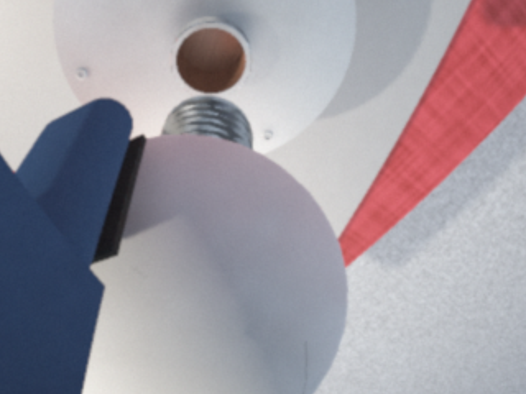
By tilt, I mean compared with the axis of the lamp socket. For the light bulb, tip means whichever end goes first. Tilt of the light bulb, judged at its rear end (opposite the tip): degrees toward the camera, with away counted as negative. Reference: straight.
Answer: -2°
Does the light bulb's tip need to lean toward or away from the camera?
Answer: It needs to lean away from the camera.
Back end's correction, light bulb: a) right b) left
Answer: a
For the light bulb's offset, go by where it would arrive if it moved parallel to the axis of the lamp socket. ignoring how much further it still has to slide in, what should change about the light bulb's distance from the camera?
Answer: make it closer
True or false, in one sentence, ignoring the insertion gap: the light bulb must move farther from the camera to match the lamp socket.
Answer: False, it must not move farther from the camera.
